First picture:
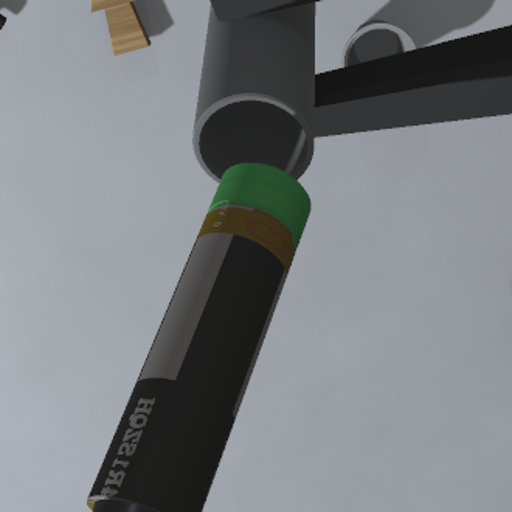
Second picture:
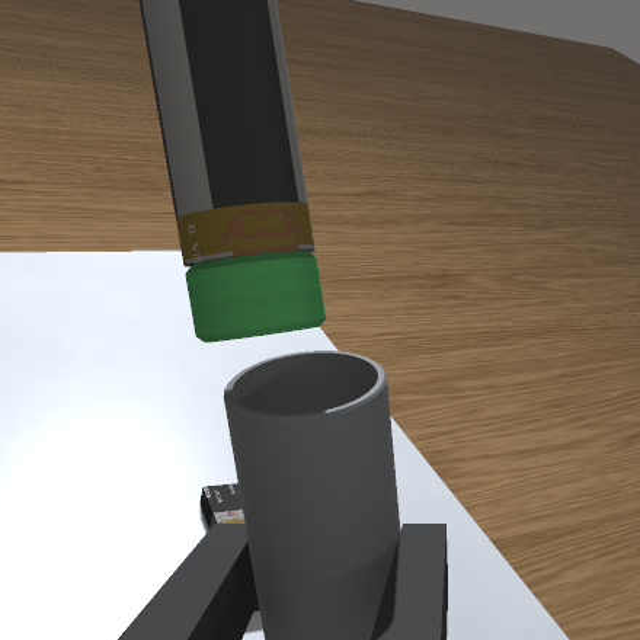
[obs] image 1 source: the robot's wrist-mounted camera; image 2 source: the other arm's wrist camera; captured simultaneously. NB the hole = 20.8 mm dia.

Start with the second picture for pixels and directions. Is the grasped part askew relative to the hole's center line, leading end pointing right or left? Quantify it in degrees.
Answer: 1 degree right
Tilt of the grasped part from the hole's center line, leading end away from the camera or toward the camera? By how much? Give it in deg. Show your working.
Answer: If it were straight, the grasped part would be seen about 69° from end-on
It's seen about 89° from end-on
Its rear end leans 89 - 69 = 20° away from the camera, so its leading end points toward the camera
=> 20 degrees toward
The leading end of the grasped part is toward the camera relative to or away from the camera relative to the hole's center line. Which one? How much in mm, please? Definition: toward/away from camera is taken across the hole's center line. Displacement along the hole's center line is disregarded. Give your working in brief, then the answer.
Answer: The second picture: leading end at [263, 334], hole at [306, 381]
The first picture: leading end at [267, 191], hole at [253, 147]
Let g be the gap along the axis, d the offset away from the second picture's camera, and s the offset to the right in the second picture
s ≈ -5.0 mm
In the second picture it looks 7.3 mm out along the axis: 0.91 g + 0.41 d + 0.01 s = 7.3
In the first picture it looks 3.3 mm across the axis (right is positive): -0.77 d - 0.64 s = 3.3
Solving: g = 8.1 mm, d = -0.1 mm
=> 0.1 mm toward
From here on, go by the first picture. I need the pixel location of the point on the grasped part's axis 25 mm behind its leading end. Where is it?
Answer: [225, 299]
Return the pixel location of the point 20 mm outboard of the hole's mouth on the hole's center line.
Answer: [248, 216]
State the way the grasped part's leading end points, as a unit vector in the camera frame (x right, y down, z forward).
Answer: [0.28, -0.86, 0.43]
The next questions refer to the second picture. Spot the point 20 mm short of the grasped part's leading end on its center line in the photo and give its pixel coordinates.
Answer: [240, 191]
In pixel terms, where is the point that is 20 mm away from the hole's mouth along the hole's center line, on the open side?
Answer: [289, 249]
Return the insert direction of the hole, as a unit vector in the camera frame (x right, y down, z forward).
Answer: [0.02, 0.91, 0.42]
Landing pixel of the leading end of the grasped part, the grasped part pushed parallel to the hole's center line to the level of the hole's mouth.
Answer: [270, 386]
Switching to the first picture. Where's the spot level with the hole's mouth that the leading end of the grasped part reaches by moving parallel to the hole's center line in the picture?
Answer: [269, 164]
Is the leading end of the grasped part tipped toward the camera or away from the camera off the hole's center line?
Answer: toward
